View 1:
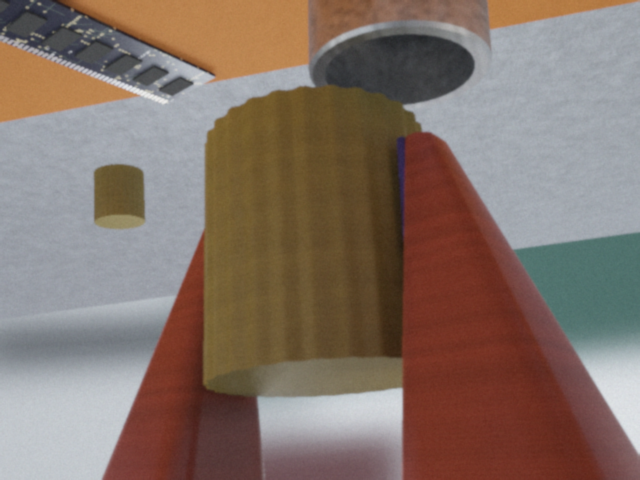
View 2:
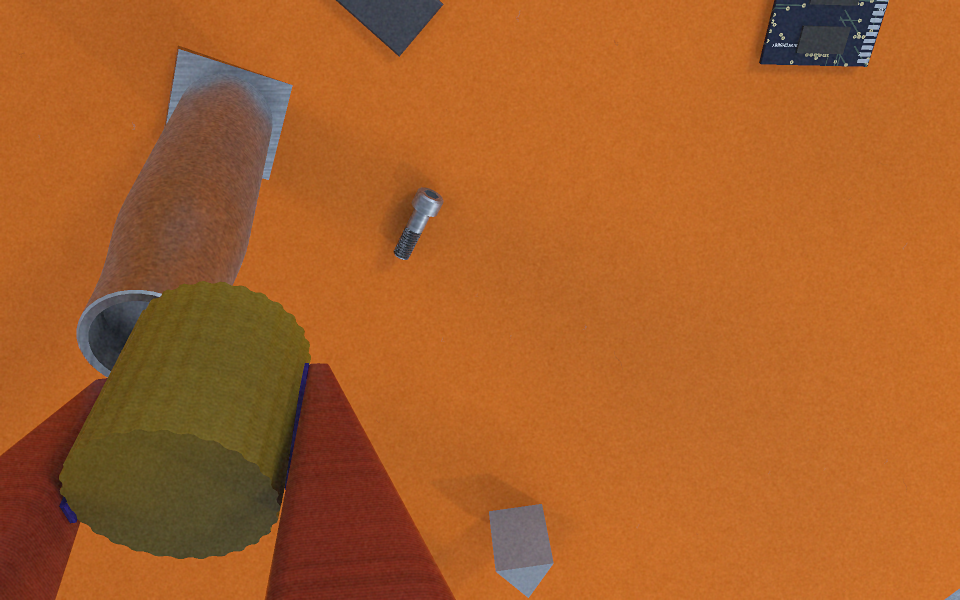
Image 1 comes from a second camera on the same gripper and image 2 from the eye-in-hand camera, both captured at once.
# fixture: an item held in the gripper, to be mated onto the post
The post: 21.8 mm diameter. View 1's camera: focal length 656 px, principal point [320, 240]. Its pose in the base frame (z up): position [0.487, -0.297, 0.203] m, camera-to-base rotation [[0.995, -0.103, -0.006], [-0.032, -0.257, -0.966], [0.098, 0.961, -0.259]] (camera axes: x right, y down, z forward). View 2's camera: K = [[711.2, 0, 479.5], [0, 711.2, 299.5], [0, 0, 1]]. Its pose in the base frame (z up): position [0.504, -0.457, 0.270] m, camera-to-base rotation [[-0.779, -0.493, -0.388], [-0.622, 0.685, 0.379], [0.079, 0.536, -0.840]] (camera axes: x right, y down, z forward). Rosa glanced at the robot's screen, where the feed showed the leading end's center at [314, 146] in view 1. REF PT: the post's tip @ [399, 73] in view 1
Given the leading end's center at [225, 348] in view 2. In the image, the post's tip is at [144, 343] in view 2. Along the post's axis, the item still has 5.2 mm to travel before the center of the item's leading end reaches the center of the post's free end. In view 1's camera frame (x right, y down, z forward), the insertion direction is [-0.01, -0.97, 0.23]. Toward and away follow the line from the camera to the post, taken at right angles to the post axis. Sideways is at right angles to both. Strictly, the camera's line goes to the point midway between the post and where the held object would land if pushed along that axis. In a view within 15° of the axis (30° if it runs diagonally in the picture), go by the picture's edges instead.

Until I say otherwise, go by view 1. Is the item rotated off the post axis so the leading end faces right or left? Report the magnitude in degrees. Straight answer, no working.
left, 3°
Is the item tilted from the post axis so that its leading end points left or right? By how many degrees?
left, 3°
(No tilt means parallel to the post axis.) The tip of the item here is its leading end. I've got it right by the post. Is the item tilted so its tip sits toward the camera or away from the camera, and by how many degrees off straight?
Tip away from the camera, 7°
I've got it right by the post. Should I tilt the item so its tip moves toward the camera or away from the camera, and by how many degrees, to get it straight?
Tip toward the camera, 7°
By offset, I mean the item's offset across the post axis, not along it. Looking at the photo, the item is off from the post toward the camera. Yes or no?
No
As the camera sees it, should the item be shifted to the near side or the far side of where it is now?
the near side
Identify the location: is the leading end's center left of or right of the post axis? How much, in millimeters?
left, 11 mm
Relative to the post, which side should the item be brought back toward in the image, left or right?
Right
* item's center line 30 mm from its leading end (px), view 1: [327, 372]
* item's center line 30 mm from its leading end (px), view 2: [174, 494]
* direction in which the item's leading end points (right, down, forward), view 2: [-0.05, -0.62, 0.78]
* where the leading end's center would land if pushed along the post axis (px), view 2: [229, 330]
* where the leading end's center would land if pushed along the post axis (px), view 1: [313, 110]
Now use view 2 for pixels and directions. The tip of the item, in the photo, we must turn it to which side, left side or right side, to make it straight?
left
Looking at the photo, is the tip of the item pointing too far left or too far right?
It's pointing too far right.
